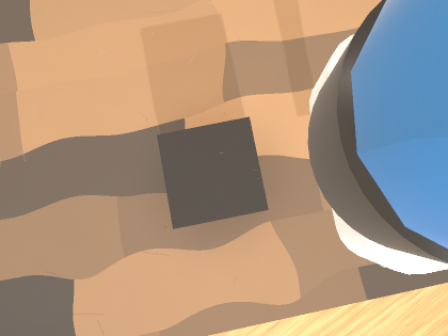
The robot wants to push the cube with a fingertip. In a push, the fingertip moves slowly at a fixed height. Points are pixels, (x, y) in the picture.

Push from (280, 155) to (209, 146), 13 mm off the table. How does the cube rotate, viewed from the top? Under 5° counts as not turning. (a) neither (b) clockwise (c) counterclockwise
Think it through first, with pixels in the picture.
In the picture, it goes mostly left.
The center of mass is at (215, 175).
The push's line passes above the center of mass.
Pushing left, above the center of mass, turns it counterclockwise.
Answer: c
